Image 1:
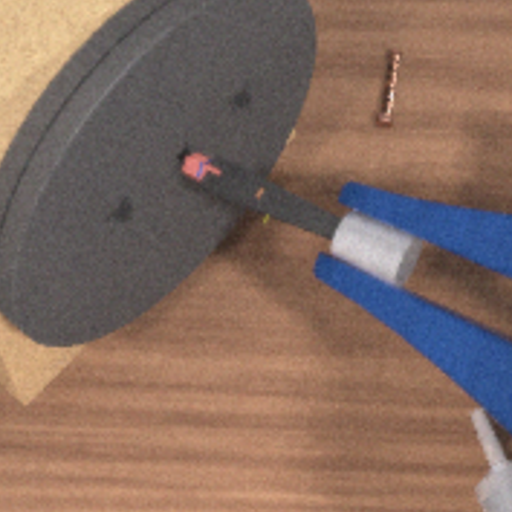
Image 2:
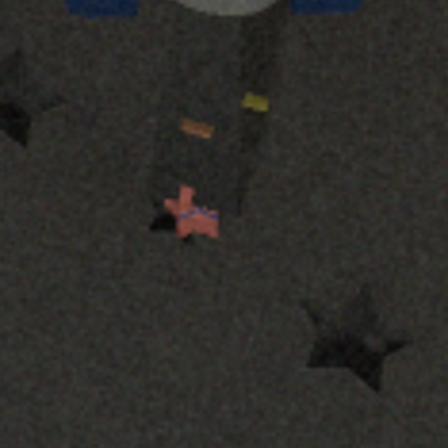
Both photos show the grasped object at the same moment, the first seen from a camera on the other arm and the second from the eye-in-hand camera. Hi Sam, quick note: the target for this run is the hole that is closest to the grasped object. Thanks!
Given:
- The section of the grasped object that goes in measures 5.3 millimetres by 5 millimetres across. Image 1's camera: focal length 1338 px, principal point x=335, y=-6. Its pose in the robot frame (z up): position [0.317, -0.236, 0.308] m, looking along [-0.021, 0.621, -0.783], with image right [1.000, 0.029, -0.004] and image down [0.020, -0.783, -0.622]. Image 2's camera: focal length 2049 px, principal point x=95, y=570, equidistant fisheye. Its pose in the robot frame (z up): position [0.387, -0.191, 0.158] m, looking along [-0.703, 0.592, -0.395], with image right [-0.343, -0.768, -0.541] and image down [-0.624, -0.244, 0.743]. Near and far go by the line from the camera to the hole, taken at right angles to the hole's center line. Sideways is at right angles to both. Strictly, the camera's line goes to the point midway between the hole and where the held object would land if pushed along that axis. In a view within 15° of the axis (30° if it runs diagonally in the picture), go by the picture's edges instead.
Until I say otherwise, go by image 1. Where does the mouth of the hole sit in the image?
x=185, y=153
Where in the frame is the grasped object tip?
x=189, y=163
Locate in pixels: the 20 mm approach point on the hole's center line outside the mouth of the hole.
x=253, y=205
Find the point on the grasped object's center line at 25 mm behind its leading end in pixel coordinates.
x=284, y=206
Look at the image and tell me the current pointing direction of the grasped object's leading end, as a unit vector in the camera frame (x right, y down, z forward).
[-0.83, -0.29, 0.48]
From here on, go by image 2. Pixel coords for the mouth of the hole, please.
x=177, y=213
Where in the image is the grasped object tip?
x=195, y=215
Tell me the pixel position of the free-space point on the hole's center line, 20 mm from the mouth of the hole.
x=237, y=90
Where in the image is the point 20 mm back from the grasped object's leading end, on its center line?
x=204, y=105
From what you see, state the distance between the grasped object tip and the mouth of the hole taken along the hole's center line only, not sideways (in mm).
3.0 mm
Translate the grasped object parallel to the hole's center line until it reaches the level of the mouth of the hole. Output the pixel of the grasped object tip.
x=187, y=232
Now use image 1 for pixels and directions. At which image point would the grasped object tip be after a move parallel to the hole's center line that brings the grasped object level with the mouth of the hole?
x=179, y=155
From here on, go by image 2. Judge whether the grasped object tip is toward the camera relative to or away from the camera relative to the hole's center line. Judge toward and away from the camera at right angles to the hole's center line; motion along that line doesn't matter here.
toward
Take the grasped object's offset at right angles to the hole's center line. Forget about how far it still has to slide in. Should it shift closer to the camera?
No
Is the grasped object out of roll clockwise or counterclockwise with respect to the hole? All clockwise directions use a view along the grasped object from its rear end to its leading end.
counterclockwise
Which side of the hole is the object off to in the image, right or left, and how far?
Right, 1.5 mm
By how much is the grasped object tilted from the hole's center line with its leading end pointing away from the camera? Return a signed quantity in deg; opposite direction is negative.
10
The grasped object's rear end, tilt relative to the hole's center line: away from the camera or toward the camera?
toward
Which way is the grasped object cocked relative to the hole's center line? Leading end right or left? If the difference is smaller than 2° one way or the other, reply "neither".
right
